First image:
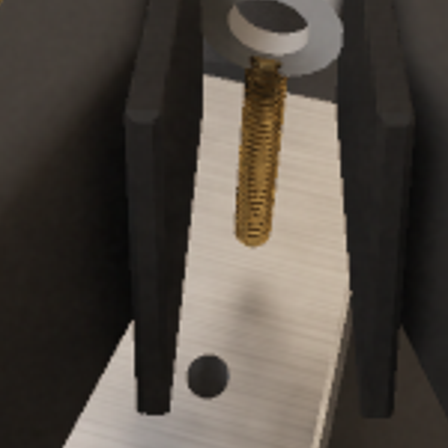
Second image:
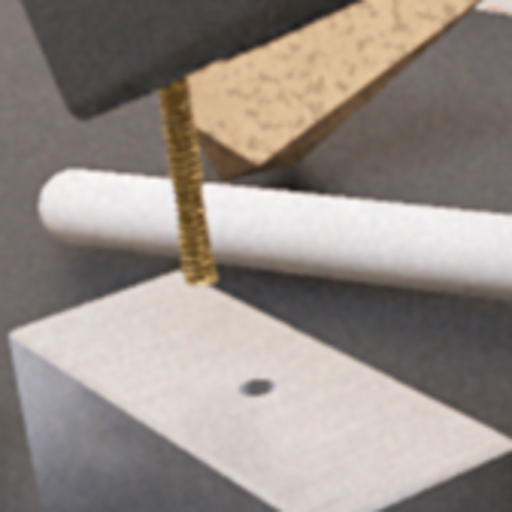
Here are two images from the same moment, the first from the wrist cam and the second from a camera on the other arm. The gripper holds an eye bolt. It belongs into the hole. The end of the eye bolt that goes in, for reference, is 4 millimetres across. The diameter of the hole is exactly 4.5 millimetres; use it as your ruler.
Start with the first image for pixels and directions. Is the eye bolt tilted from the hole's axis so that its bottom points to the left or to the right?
left
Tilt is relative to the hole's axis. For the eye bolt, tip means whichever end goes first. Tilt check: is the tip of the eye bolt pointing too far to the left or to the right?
left
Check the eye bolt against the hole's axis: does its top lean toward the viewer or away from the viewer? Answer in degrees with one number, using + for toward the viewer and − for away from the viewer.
-4.0
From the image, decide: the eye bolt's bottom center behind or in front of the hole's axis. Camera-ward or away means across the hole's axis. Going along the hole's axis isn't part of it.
behind
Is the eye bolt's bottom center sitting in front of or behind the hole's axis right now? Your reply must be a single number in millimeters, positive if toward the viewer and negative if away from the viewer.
-11.3
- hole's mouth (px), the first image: (207, 376)
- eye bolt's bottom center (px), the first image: (252, 231)
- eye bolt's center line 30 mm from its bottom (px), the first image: (268, 51)
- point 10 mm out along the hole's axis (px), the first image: (204, 338)
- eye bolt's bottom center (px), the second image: (200, 281)
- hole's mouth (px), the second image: (257, 387)
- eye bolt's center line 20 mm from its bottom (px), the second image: (177, 112)
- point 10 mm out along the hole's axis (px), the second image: (248, 307)
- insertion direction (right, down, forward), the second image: [0.11, 0.85, 0.52]
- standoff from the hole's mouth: 8.9 mm
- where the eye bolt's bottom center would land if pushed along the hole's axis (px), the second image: (209, 350)
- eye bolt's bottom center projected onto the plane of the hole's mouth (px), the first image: (252, 268)
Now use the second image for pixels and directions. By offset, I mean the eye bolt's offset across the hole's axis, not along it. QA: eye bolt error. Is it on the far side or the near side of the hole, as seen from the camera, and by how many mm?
Far side, 11.5 mm
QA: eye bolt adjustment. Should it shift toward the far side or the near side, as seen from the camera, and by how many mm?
Near side, 11.5 mm
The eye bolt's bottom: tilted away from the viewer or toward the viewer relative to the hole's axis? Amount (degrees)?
toward, 5.2°
